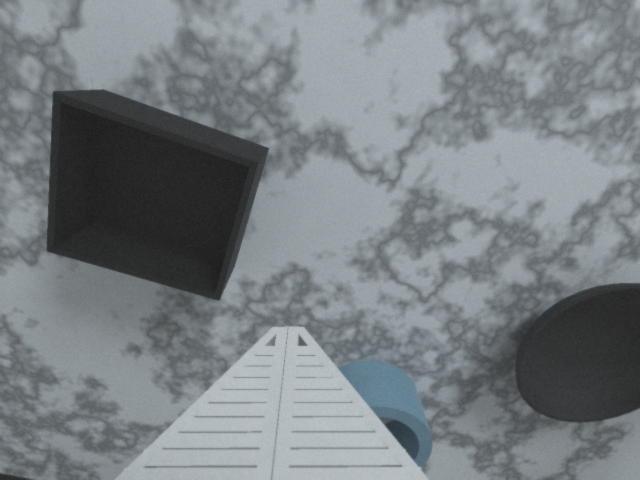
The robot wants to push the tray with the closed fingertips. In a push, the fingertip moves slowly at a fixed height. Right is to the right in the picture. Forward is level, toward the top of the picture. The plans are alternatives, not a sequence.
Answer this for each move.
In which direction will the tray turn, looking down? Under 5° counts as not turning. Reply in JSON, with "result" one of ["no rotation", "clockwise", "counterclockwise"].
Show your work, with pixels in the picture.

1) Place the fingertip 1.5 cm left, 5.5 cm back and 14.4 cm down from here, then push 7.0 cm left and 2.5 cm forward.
Center of mass: [166, 194]
Path: [287, 268] to [189, 238]
Looking along the push, its line passes 3.3 cm left of the center of mass.
Pushing on the left turns it clockwise.
Answer: {"result": "clockwise"}

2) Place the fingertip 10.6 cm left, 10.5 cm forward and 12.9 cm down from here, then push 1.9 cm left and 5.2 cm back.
Center of mass: [166, 194]
Path: [100, 17] to [91, 121]
Looking along the push, its line passes 4.8 cm right of the center of mass.
Pushing on the right turns it counterclockwise.
Answer: {"result": "counterclockwise"}

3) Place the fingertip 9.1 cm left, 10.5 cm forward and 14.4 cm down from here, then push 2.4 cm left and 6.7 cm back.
Center of mass: [166, 194]
Path: [142, 21] to [126, 142]
Looking along the push, its line passes 3.4 cm right of the center of mass.
Pushing on the right turns it counterclockwise.
Answer: {"result": "counterclockwise"}
